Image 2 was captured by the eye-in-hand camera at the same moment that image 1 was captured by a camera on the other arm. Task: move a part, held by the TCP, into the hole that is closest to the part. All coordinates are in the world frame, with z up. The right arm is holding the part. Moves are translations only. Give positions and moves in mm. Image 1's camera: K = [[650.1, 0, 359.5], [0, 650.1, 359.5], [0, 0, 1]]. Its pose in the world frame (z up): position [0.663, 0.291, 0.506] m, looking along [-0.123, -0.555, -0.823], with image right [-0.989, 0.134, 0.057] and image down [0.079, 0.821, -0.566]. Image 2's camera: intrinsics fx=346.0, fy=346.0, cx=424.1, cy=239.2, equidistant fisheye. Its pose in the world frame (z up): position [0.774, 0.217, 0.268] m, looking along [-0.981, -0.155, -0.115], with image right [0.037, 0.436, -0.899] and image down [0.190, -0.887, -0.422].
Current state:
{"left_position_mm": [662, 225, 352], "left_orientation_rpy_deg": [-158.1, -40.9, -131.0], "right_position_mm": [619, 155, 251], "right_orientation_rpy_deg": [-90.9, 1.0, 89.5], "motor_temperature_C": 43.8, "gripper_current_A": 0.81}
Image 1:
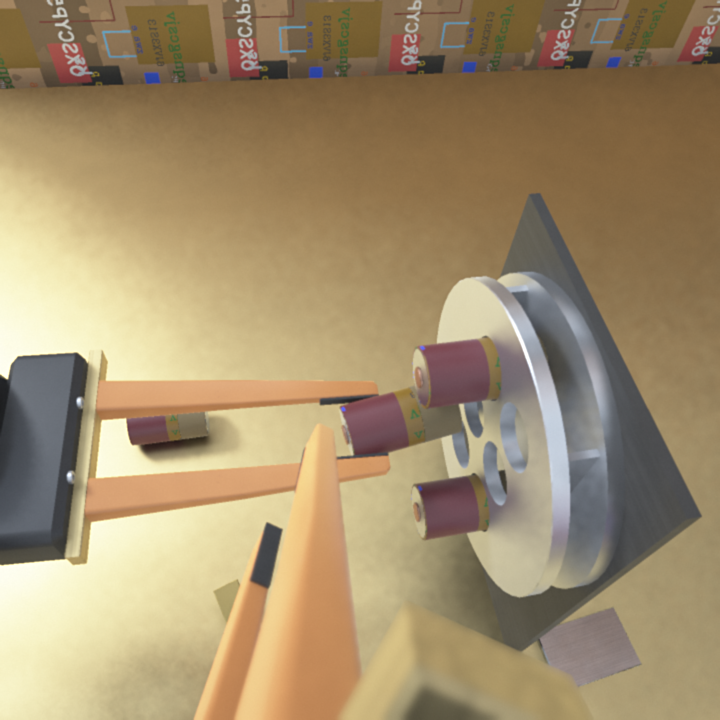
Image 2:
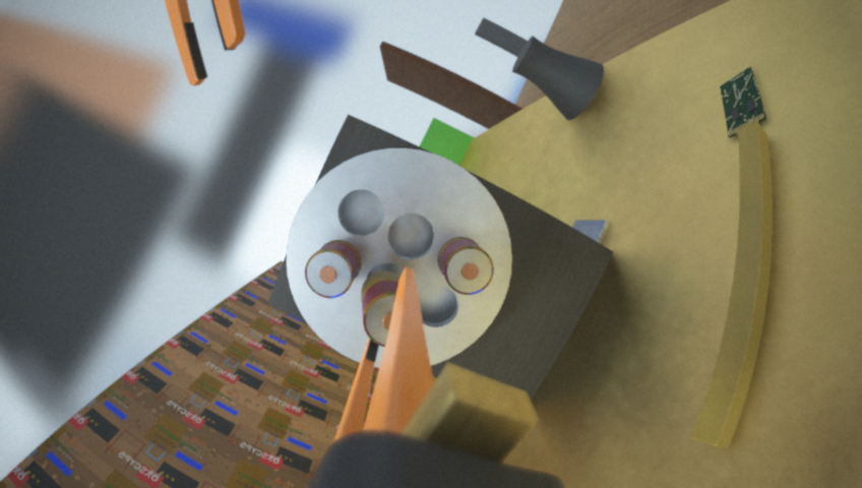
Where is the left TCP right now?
[662, 225, 352]
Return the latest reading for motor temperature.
43.8 C
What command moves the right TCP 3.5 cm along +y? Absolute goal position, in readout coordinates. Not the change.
[619, 190, 251]
